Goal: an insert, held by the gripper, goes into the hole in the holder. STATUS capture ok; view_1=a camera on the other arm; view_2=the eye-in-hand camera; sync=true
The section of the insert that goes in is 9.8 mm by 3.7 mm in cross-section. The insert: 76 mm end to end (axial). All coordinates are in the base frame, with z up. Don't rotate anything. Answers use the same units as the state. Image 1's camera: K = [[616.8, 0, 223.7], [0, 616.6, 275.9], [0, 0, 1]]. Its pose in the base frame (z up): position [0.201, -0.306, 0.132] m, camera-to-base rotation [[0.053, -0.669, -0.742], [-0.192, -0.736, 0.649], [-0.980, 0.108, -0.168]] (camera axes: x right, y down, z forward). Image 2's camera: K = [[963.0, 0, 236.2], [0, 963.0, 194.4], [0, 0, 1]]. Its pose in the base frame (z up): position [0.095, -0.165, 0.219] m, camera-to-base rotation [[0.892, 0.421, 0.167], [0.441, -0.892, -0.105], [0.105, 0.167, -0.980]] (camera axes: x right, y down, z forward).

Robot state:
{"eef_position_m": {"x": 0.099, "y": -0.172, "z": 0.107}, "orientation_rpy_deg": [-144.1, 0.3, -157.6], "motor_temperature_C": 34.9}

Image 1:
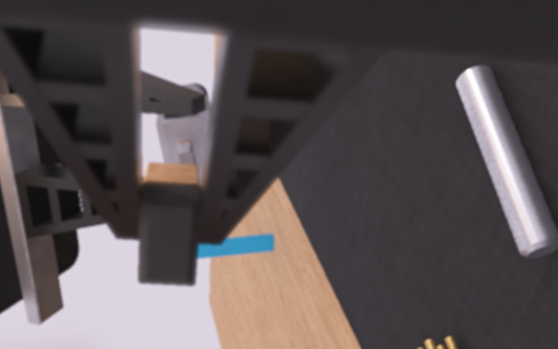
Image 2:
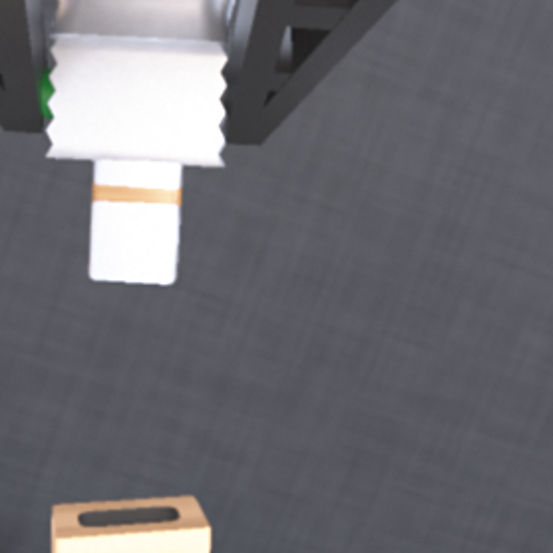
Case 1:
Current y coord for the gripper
-0.172

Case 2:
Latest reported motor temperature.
34.9 C
